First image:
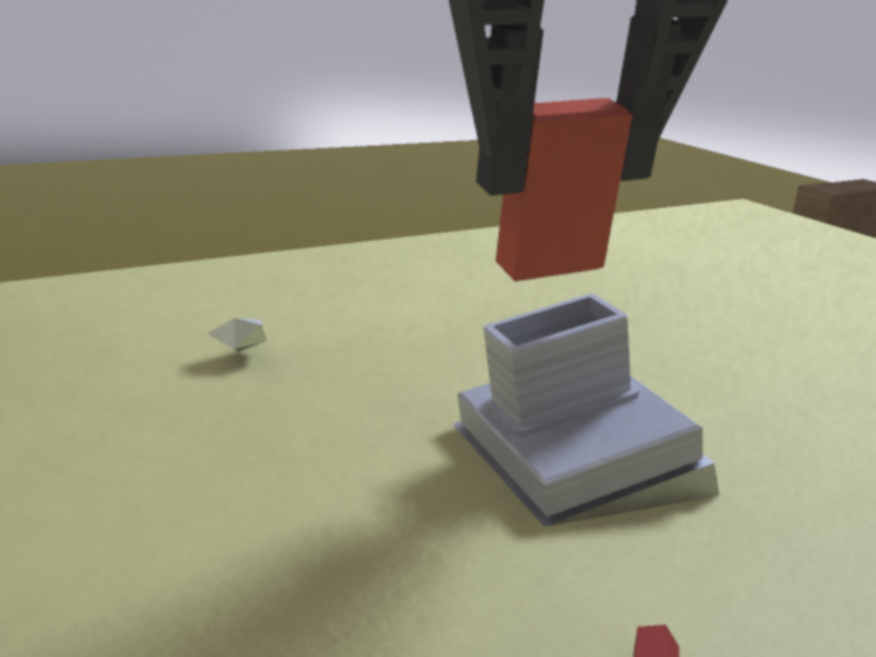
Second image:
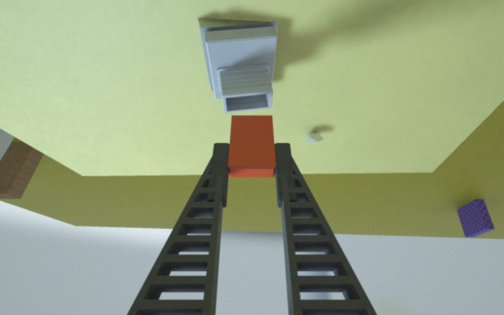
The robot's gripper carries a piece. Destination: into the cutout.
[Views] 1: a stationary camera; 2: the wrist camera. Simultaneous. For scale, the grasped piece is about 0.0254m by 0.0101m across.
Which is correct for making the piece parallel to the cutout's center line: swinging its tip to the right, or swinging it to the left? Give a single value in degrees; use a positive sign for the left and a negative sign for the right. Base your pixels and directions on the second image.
6.9

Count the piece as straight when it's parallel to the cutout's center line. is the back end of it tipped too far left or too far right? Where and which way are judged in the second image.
left

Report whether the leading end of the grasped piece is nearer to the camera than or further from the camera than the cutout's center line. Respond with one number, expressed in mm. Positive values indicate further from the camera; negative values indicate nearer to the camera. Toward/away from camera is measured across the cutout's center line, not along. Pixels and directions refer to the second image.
-0.6

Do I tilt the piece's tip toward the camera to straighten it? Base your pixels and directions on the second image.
Yes.
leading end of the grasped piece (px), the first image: x=549, y=268
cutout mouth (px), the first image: x=554, y=320
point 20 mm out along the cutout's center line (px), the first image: x=548, y=247
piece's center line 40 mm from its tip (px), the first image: x=572, y=113
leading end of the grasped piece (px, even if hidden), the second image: x=252, y=119
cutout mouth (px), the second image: x=247, y=102
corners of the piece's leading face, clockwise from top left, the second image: x=233, y=115, x=270, y=115, x=269, y=124, x=234, y=124
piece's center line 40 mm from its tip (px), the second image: x=252, y=170
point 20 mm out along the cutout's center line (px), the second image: x=252, y=127
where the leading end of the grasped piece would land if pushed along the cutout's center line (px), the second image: x=248, y=101
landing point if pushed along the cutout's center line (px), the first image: x=553, y=321

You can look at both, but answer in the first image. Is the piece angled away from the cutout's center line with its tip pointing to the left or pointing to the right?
left

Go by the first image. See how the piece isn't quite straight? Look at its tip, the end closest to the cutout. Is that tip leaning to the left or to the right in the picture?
Left
